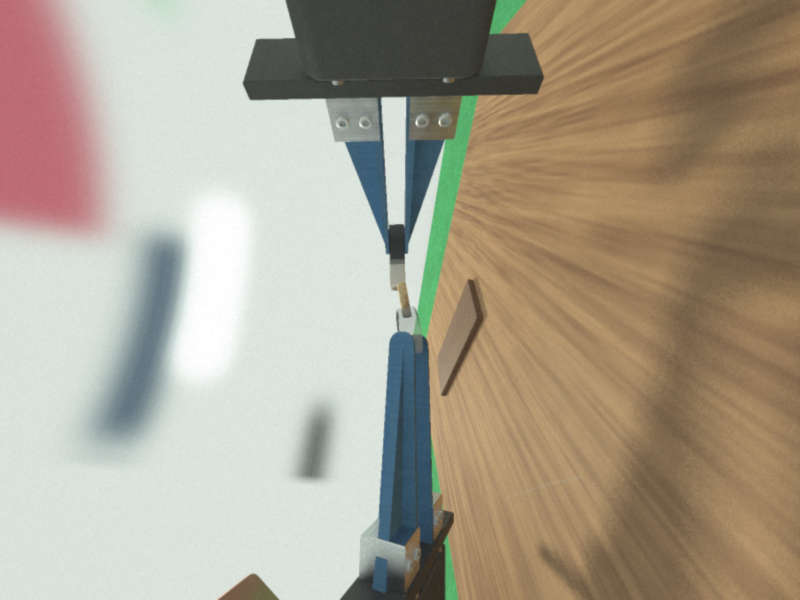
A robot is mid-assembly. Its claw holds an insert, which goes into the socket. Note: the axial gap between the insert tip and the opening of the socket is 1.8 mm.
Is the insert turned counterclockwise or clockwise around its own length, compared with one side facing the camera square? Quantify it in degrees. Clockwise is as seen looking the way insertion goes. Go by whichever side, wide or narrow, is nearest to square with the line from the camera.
Can't tell exactly from this view: somewhere between 18.0° clockwise and 12.0° counterclockwise. A closer look or another angle would help.

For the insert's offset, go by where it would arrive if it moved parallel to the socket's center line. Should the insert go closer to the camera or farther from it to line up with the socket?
Farther

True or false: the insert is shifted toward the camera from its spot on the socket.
True

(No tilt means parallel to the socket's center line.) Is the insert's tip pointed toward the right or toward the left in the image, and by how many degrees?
Toward the left, 8.0°

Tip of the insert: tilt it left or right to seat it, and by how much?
Right by 8.0°

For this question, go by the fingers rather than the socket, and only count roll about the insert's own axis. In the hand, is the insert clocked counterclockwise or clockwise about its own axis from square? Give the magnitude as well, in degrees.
Hard to tell from this view: somewhere between 36.0° clockwise and 6.0° clockwise. I'd look again from closer, or from another side.

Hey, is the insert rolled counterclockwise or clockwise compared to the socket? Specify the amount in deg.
Unclear from this view: probably between 21.0° clockwise and 9.0° counterclockwise. A closer look or another angle would help.

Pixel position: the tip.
(401, 284)

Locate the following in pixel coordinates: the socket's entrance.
(397, 288)

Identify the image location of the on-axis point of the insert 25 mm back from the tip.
(409, 326)

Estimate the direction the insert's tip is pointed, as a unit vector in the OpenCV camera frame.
[-0.16, -0.94, 0.31]

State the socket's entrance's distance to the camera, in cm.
19.2 cm

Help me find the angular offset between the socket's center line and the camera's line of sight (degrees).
76.2°

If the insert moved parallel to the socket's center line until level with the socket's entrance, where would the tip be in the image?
(401, 281)
